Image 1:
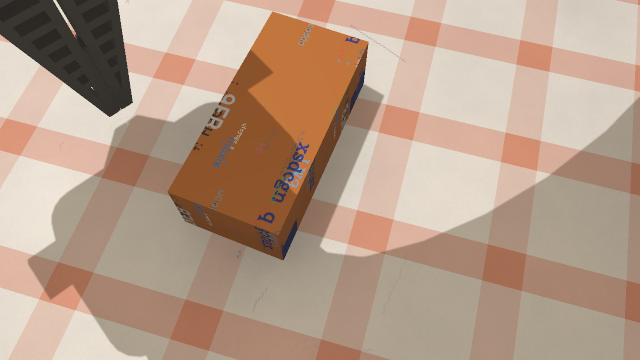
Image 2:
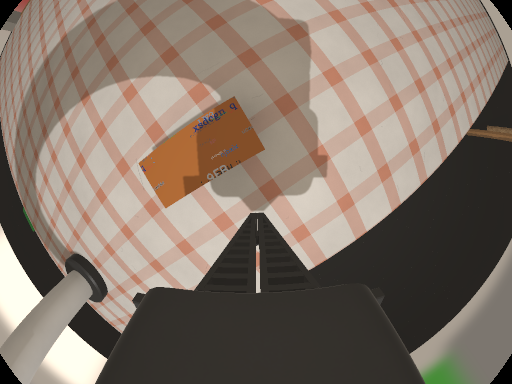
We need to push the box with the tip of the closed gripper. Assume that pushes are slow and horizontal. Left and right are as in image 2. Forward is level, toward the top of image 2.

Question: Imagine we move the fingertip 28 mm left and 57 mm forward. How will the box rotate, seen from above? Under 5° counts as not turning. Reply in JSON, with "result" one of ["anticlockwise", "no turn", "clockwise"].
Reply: {"result": "anticlockwise"}

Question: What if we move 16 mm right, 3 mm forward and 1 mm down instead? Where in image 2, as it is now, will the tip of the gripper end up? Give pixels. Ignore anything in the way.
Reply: [276, 213]

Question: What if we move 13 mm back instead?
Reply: [257, 230]

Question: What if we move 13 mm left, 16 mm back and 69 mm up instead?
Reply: [233, 291]
